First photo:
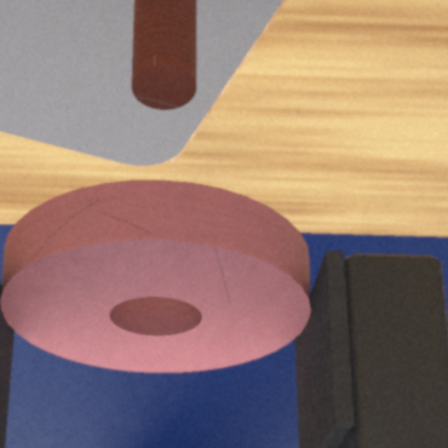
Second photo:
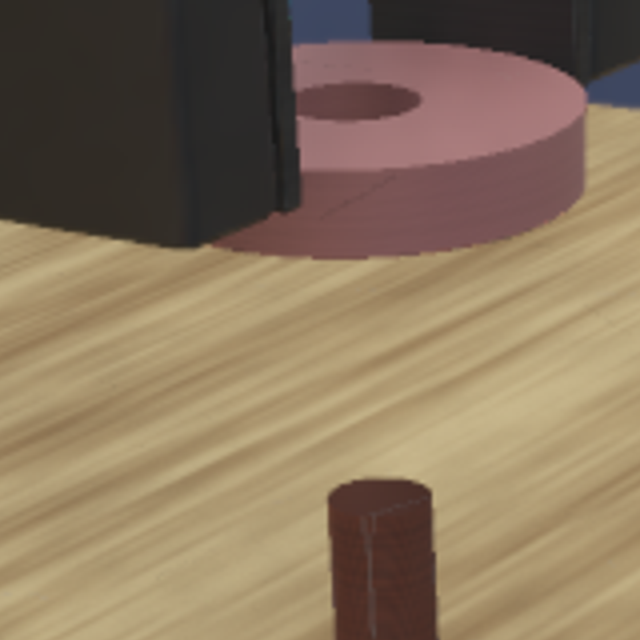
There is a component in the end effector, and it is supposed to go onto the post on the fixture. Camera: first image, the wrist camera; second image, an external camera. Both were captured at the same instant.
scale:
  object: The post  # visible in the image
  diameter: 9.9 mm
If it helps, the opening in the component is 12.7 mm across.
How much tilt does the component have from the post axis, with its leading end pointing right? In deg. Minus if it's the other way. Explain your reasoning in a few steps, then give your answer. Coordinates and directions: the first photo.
Leading end at [157, 264]
10 mm back along its center line: [155, 330]
If it were straight, that would be at [155, 329]
The difference has a component of 0.2 px left
At about 7.31 px/mm, that's 0.2 / 7.31 = 0.0 mm
Its rear end leans asin(0.0 / 10) = 0° that way
Answer: 0
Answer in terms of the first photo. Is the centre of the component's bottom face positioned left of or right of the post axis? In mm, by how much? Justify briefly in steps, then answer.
Leading end at [157, 264], post at [164, 88]
Gap along the axis ≈ 30.8 mm
Pushed straight on, it lands at [160, 84]
Its miss has a component of 3.5 px left
Scale that way ≈ 6.59 px/mm
Offset = 3.5 / 6.59 = 0.5 mm
Answer: Left, 0.5 mm
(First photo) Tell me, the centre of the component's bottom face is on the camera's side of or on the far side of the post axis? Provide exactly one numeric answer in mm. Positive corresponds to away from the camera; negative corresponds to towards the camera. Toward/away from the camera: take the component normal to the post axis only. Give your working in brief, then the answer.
The first photo: leading end at [157, 264], post at [164, 88]
The second photo: leading end at [353, 185], post at [379, 496]
Let g be the gap along the axis, d the offset away from the first photo's camera, and s the offset to the right in the first photo
s ≈ -0.5 mm
In the first photo it looks 22.9 mm out along the axis: 0.76 g + 0.65 d = 22.9
In the second photo it looks 28.5 mm out along the axis: 0.93 g - 0.23 d + 0.3 s = 28.5
Solving: g = 30.7 mm, d = -0.6 mm
Answer: -0.6
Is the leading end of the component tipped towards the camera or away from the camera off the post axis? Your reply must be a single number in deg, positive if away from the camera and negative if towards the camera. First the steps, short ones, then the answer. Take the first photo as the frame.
Leading end at [157, 264]
10 mm back along its center line: [155, 330]
If it were straight, that would be at [155, 329]
The difference has a component of 1.2 px away from the camera
At about 3.22 px/mm, that's 1.2 / 3.22 = 0.4 mm
Its rear end leans asin(0.4 / 10) = 2° that way, so its leading end points towards the camera
Answer: -2
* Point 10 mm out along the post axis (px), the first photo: [163, 143]
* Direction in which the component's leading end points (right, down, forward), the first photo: [0.02, -0.96, 0.28]
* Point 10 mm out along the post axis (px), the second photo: [374, 397]
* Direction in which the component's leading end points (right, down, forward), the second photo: [0.06, 0.95, 0.31]
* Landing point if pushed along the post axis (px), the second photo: [369, 496]
